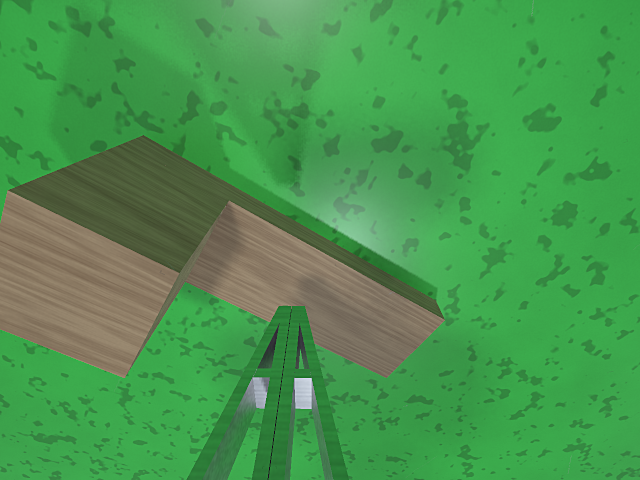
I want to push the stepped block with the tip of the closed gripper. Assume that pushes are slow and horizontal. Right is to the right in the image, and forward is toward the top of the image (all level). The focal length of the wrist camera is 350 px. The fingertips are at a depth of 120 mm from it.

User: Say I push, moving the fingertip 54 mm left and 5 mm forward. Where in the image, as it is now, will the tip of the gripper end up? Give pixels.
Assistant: (132, 305)

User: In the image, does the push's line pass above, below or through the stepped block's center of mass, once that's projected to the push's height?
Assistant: Through it

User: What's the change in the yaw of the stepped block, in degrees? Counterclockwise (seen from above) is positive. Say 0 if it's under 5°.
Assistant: 0

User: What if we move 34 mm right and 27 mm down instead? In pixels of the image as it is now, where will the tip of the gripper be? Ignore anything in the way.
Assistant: (380, 275)

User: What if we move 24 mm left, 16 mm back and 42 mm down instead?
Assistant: (249, 286)

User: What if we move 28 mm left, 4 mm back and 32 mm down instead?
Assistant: (234, 276)

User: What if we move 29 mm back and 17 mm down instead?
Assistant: (297, 345)
